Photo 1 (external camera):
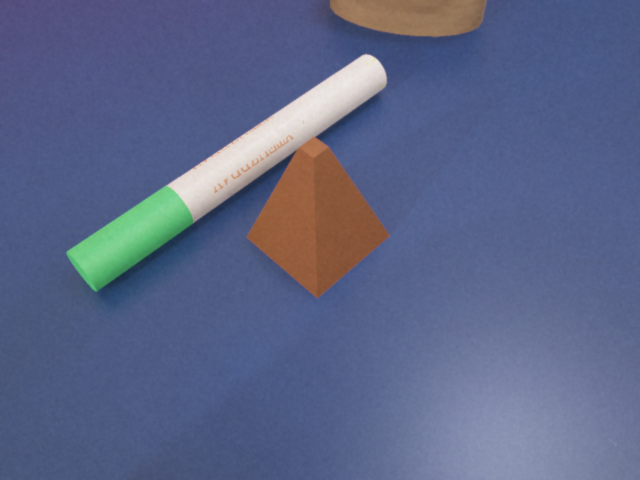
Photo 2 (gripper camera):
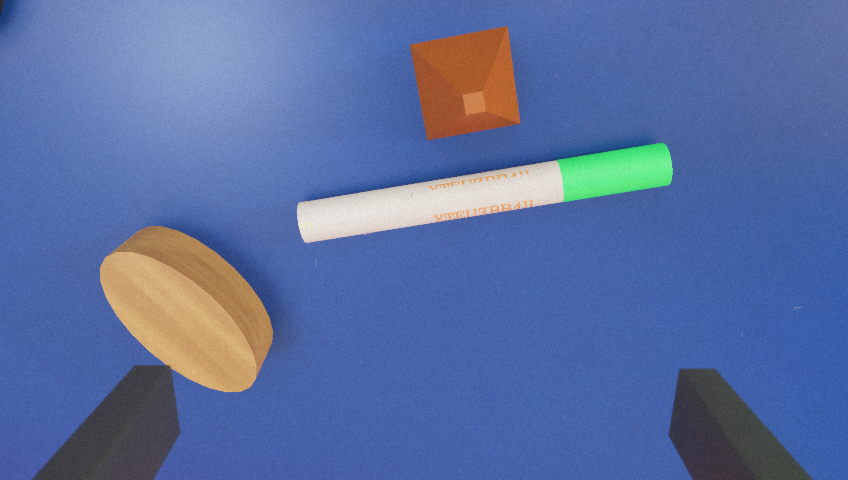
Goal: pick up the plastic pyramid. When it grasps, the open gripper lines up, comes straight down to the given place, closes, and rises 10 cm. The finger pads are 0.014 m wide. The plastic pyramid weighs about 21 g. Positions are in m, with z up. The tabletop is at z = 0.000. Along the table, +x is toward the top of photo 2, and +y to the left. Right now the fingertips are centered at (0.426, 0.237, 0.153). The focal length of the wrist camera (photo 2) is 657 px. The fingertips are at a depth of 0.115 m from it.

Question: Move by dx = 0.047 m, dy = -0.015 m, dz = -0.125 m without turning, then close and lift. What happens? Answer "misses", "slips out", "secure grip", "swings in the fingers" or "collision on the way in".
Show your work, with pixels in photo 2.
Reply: Open fingertips: (338, 59) and (602, 60)
Their height above the table: 0.028 m
Way in: clear.
The fingers overlap it by 0.015 m from their tips.
Width at the pads: 0.017 m
Once gripped, the pads press on it about 20° from head-on.
Weight: about 21 g
Center of mass: (468, 89), 0.007 m horizontally from the middle of where it's gripped
The pads can hold that.
Answer: secure grip

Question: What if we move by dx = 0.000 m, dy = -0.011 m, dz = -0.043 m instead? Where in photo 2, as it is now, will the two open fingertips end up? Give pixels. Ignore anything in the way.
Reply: (286, 295) and (654, 297)

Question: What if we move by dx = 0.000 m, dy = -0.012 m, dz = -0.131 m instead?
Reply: (340, 191) and (580, 193)

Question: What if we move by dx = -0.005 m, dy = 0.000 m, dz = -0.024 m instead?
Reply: (218, 354) and (631, 357)

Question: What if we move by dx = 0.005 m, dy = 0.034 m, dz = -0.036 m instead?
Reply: (78, 289) and (467, 292)

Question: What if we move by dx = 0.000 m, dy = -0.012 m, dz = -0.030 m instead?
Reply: (280, 320) and (679, 322)

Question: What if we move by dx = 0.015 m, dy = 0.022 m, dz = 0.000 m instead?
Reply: (35, 324) and (555, 327)

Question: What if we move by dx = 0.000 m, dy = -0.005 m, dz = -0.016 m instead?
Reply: (231, 353) and (671, 356)
